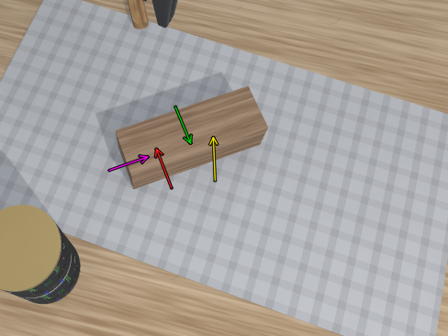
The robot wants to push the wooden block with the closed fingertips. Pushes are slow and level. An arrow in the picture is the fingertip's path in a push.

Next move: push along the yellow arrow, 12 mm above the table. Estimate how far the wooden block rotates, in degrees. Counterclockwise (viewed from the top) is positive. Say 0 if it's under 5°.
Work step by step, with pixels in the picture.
The push goes from [215, 180] to [213, 137].
In the picture, it goes mostly up.
The center of mass is at [190, 137]. Projected to the push's height, it's at [189, 142].
The push's line passes right of the center of mass.
Pushing up, right of the center of mass, turns it counterclockwise.
Answer: 25
